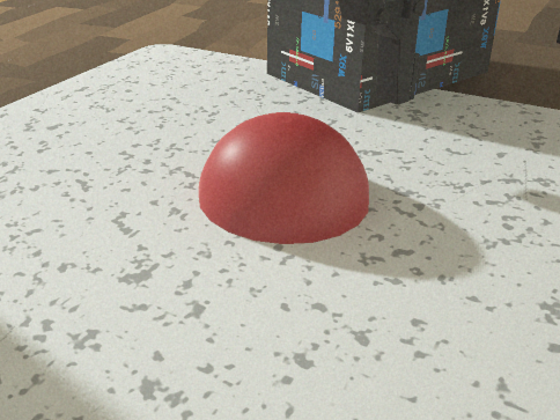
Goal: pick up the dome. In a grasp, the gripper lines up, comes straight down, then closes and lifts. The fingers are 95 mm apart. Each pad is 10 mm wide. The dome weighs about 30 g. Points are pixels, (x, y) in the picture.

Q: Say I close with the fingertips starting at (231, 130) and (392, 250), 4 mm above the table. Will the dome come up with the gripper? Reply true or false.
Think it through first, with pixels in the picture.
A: Way in: clear.
The fingers overlap it by 25 mm from their tips.
Width at the pads: 55 mm
Once gripped, the pads press on it about 15° from head-on.
Weight: about 30 g
Center of mass: (282, 168), 7 mm horizontally from the middle of where it's gripped
The pads can hold that.
Answer: true
